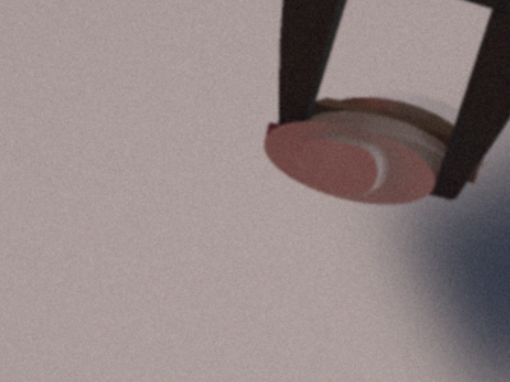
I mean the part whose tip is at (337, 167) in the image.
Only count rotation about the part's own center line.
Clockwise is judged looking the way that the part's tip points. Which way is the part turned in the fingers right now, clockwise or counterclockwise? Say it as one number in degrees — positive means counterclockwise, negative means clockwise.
-5
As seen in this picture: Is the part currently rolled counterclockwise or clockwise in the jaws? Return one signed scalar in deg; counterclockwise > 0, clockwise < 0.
5
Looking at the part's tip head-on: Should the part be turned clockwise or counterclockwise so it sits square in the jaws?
Clockwise
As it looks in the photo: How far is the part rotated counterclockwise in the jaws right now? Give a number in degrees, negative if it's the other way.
5
